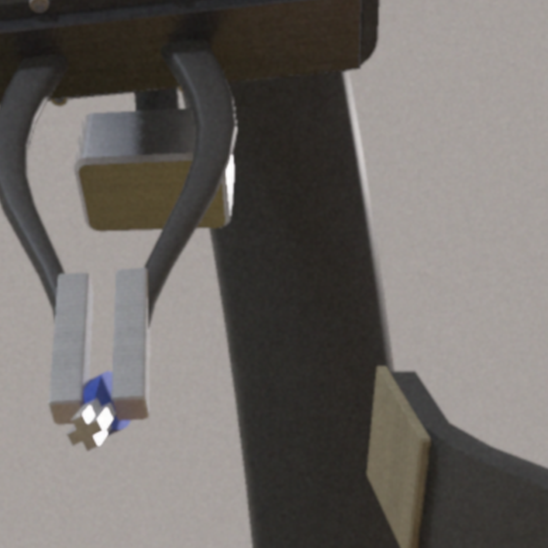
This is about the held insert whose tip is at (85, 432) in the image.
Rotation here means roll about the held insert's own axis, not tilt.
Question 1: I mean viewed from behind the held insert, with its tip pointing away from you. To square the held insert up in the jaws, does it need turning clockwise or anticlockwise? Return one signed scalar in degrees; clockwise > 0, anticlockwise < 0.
-22
